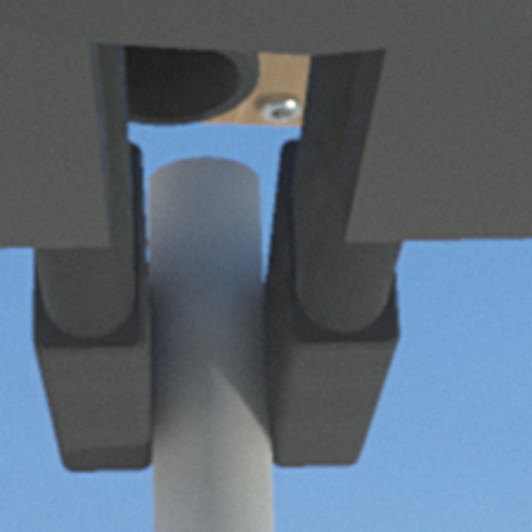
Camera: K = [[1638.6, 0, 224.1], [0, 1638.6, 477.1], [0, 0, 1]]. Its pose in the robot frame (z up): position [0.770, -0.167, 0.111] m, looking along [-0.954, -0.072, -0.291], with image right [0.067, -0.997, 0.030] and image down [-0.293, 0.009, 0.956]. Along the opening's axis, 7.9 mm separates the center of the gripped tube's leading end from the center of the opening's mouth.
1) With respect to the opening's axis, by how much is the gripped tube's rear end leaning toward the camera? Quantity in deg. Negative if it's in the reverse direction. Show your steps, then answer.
Tip at [203, 183]
30 mm back along its center line: [211, 442]
If it were straight, that would be at [211, 443]
The difference has a component of 0.1 px toward the camera
At about 2.98 px/mm, that's 0.1 / 2.98 = 0.0 mm
Its rear end leans asin(0.0 / 30) = 0° that way
So: 0
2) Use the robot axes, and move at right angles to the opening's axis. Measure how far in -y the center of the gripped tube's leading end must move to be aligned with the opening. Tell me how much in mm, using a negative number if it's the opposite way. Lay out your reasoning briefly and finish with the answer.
Move right ≈ -3.8 mm, along [0.06, -1.00, 0.00]
Move away from the camera ≈ -8.4 mm, along [-1.00, -0.06, 0.00]
y: -3.8 × -1.0 + -8.4 × -0.06 = 4.3 mm
So: -4.3
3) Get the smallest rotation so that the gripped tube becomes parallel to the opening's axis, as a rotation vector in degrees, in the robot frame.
[0, 0, 0]
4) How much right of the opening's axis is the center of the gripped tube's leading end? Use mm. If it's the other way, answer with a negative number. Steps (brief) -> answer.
Tip at [203, 183], opening at [165, 81]
Gap along the axis ≈ 7.9 mm
Pushed straight in, it lands at [201, 119]
Its miss has a component of 35.1 px right
Scale that way ≈ 9.19 px/mm
Offset = 35.1 / 9.19 = 3.8 mm
So: +3.8
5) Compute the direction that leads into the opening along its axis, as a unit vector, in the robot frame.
[0.00, 0.00, -1.00]
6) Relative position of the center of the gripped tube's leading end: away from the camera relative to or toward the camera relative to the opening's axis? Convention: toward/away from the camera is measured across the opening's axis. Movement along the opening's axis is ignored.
Away
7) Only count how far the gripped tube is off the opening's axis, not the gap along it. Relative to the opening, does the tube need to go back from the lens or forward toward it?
Forward toward the lens, 8.4 mm.
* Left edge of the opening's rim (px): [90, 82]
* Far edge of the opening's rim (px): [167, 118]
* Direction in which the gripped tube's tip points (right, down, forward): [-0.03, -0.96, 0.29]
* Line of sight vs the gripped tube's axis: 63°
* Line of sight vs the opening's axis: 59°
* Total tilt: 0°
